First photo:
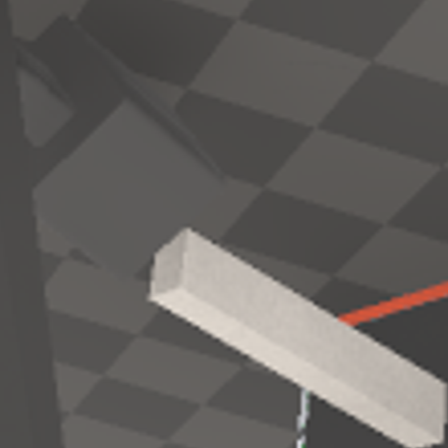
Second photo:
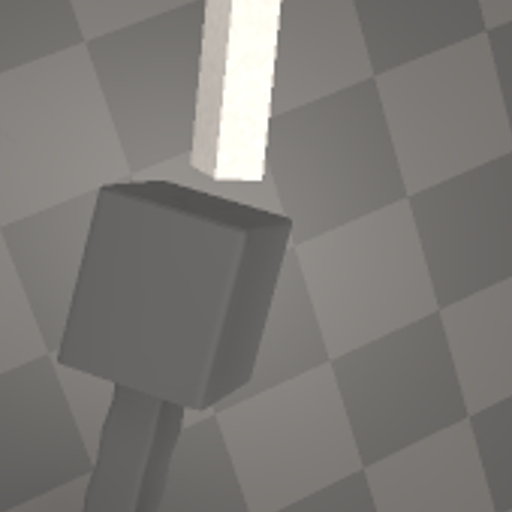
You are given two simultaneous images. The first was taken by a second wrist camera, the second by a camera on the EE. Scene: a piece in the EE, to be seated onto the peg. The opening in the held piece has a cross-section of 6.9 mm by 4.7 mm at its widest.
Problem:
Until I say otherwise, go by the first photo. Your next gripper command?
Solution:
Swing the piece's tail end 6° toward the bottom of the picture and 7° to the far side, pivoting on its leading end. Roll it 38° clockwise, as seen from its tail end. Move the piece 0.5 cm toward the bottom of the picture and 0.4 cm to the near side. Then slide it straight on.
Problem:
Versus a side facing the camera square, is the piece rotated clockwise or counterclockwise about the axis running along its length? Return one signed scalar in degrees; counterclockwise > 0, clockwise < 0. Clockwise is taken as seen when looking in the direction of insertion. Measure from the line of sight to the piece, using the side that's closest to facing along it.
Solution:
-11
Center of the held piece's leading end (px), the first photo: [144, 188]
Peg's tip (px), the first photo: [168, 263]
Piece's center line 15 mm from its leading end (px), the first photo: [48, 110]
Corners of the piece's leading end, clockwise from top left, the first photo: [64, 192], [163, 95], [231, 185], [124, 287]
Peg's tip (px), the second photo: [225, 172]
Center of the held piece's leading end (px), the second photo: [201, 203]
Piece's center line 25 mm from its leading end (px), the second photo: [134, 461]
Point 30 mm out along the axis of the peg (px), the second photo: [193, 502]
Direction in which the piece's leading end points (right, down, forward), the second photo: [0.26, -0.96, -0.13]
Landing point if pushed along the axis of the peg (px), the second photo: [205, 160]
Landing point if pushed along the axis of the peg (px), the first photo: [173, 206]
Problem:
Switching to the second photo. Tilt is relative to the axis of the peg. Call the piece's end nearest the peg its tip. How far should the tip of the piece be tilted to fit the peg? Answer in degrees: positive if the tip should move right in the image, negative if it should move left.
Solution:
-9°
